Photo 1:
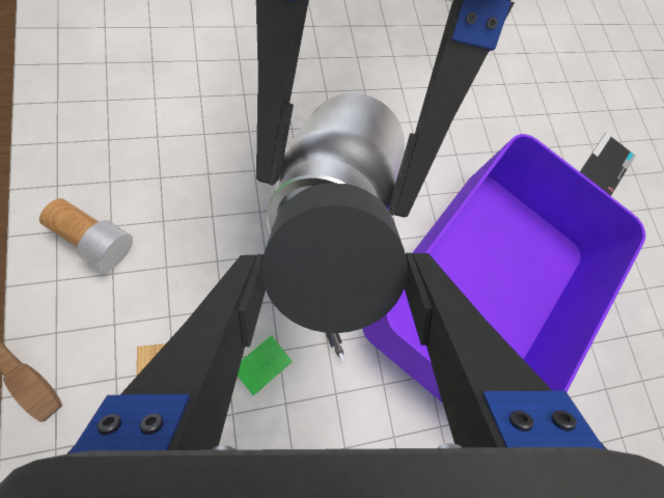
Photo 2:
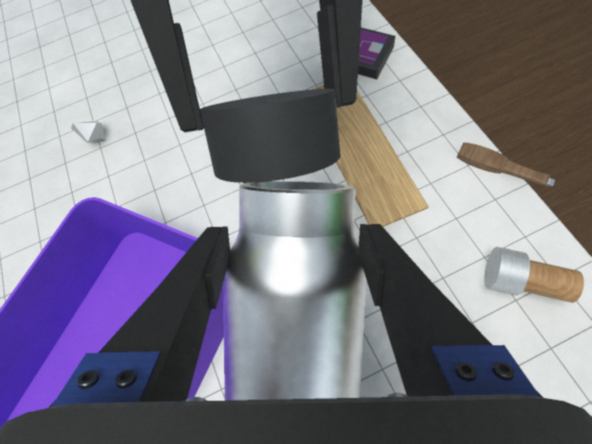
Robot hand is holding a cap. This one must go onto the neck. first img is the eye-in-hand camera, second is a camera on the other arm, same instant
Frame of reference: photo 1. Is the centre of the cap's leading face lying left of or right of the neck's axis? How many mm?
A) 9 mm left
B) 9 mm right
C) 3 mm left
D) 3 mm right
B
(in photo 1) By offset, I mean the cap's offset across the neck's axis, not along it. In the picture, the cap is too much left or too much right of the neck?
Too much right
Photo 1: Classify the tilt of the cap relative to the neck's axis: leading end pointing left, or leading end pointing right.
left
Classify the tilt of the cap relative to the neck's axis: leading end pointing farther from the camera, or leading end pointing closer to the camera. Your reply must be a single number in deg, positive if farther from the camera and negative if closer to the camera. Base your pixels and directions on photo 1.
13
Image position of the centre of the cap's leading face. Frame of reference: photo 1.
(334, 243)
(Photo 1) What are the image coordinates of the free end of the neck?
(319, 226)
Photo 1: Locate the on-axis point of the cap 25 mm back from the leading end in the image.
(334, 272)
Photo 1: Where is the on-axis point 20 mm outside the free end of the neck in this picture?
(308, 253)
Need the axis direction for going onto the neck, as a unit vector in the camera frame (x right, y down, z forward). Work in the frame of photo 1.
[0.20, -0.57, 0.80]
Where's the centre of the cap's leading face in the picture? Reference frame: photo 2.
(277, 163)
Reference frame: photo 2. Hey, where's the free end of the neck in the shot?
(297, 185)
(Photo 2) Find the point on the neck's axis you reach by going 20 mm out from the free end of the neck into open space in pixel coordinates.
(298, 137)
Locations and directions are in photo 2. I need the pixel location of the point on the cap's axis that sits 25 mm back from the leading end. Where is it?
(267, 101)
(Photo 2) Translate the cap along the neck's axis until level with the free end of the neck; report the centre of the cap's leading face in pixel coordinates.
(277, 184)
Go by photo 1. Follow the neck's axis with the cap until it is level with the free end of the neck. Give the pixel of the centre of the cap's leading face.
(338, 231)
